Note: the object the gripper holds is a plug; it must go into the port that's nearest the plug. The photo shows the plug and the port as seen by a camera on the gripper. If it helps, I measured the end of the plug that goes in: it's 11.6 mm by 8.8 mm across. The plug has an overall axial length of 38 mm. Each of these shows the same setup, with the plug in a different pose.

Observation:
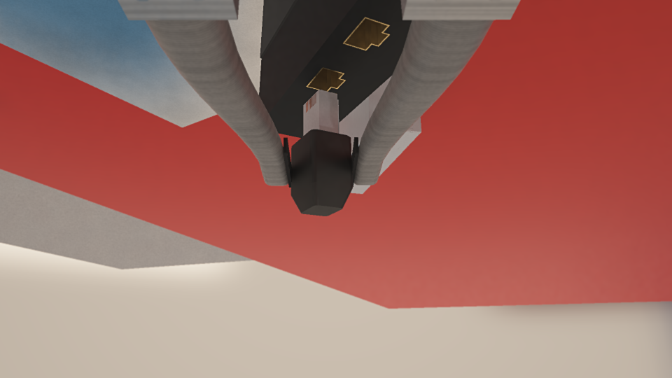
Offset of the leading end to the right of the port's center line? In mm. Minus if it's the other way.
-2

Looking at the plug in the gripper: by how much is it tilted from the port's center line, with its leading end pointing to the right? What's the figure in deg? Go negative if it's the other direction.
-1.4

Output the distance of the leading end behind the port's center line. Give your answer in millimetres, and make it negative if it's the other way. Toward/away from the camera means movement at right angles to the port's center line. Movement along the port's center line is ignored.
4

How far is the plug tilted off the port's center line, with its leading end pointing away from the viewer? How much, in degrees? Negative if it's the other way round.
-2.0

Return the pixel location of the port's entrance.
(324, 80)

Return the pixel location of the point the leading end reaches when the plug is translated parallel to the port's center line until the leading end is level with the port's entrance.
(320, 85)

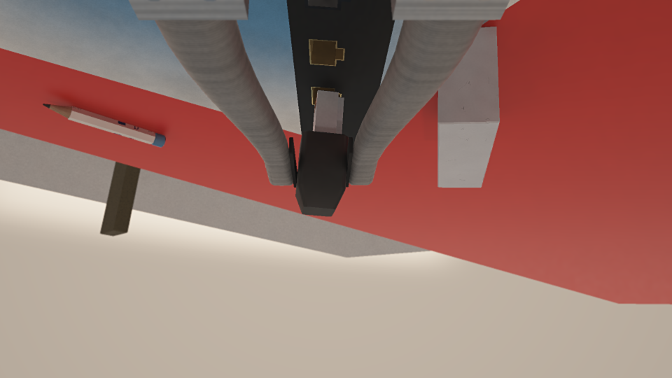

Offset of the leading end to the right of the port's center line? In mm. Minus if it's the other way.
1

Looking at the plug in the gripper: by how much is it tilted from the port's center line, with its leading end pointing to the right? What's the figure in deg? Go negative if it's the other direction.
-0.7

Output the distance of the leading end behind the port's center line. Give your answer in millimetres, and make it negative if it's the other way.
-3

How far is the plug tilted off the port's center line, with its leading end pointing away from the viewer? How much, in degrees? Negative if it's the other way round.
-0.9

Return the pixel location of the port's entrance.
(323, 96)

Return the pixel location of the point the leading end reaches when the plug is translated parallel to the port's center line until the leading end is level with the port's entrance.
(326, 92)

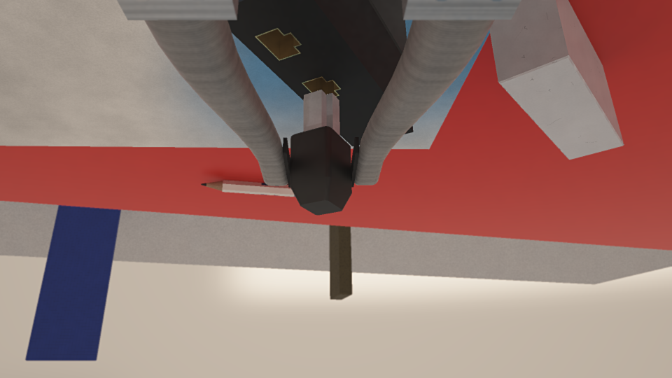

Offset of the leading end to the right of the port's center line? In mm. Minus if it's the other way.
0

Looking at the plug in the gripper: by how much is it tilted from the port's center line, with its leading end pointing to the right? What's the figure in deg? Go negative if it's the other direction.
-0.1

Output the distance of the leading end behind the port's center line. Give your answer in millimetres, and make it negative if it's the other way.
0

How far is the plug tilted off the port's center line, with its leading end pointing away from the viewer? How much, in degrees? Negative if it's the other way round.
0.2

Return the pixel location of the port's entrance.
(320, 89)

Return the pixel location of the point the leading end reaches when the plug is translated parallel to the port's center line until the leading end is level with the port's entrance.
(320, 89)

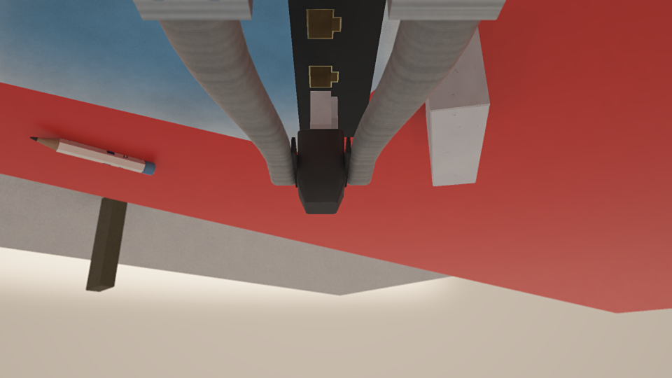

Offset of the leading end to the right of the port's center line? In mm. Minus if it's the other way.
0

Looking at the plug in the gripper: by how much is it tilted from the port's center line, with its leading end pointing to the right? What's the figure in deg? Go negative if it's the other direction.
0.0

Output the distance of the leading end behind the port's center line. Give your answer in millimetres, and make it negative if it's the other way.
0

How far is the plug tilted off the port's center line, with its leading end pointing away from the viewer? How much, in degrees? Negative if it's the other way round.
0.0

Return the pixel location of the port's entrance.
(320, 76)

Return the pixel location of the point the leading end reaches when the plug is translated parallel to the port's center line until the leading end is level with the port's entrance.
(320, 76)

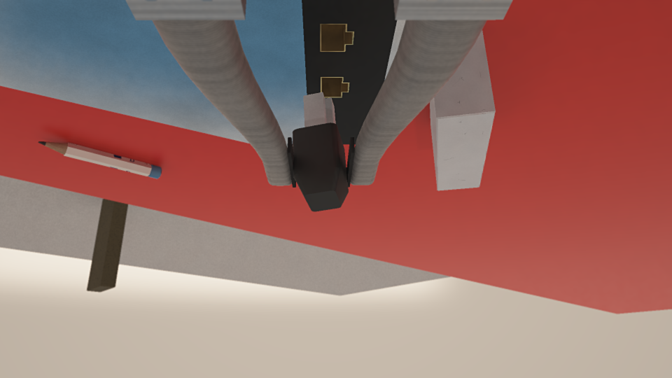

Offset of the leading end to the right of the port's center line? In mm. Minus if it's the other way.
-5

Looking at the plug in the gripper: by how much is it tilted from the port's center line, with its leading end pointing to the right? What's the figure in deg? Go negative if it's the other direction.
-2.9

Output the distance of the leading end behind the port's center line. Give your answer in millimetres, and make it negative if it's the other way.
0

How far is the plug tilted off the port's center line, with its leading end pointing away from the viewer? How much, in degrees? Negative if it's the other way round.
9.4

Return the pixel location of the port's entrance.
(331, 87)

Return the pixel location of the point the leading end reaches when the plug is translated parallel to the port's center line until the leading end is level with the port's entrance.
(316, 87)

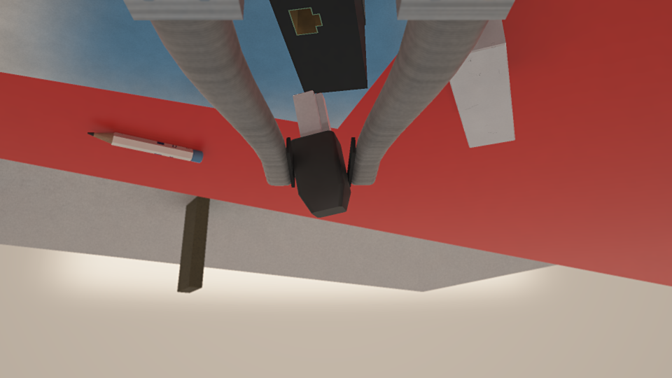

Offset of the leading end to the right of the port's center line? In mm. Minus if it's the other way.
1

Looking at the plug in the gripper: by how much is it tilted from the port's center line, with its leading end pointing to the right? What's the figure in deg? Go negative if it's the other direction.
-11.0

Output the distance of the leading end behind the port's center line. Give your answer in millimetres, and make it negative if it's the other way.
5

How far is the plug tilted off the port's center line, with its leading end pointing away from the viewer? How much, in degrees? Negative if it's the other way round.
-7.2

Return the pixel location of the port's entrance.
(303, 21)

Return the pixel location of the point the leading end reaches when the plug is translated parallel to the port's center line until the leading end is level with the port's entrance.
(307, 30)

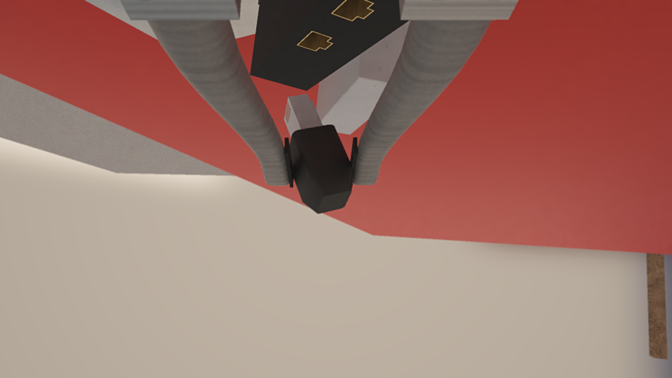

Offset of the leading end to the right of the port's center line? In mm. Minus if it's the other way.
-4

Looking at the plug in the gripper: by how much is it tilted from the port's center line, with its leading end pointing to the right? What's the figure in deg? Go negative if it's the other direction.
-23.3

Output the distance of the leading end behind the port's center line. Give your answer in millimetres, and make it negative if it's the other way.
-2

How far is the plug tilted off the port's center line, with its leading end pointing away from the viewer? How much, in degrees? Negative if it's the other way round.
19.7

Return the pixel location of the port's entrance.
(314, 41)

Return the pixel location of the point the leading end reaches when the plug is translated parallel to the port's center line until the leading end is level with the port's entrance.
(302, 37)
